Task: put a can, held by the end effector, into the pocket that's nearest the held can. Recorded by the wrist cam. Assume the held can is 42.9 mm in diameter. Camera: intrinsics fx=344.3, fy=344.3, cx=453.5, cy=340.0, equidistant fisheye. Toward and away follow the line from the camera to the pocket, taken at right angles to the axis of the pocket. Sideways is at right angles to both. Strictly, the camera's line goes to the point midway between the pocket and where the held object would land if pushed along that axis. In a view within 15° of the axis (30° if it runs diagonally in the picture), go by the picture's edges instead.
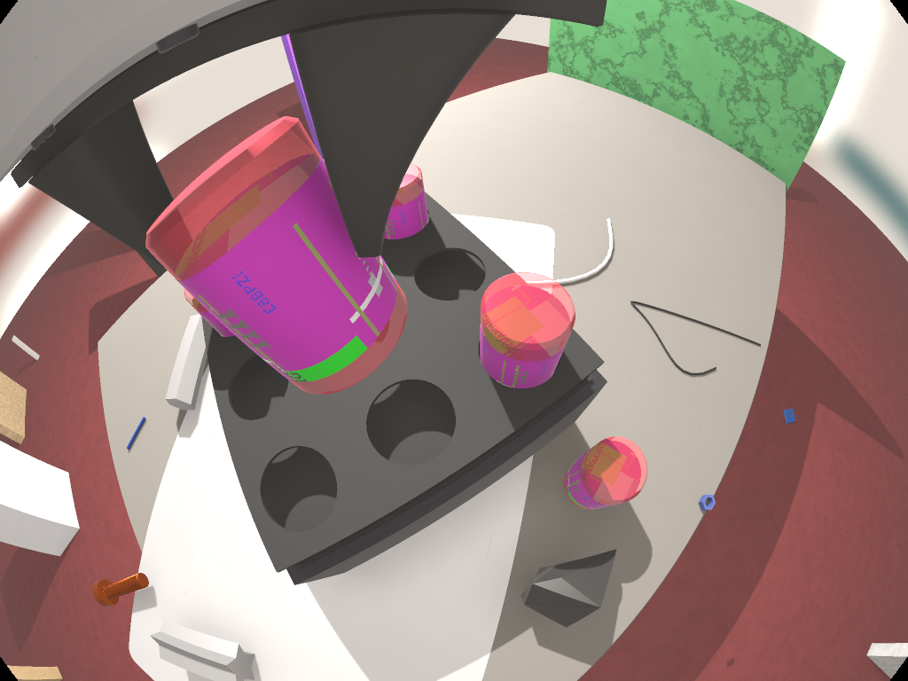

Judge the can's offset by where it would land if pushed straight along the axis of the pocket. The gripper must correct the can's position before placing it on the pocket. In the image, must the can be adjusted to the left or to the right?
To the right

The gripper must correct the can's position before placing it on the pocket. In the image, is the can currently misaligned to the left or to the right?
To the left

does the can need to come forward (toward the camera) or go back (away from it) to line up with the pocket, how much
forward, 5.0 mm

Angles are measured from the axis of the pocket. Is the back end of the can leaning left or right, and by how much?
Left, 9°

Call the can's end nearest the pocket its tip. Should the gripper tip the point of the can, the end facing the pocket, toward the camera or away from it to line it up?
Away from it

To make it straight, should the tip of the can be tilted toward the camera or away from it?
The tip should be tilted 13° away from the camera.

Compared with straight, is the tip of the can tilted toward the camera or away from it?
The tip is tilted 13° toward the camera.
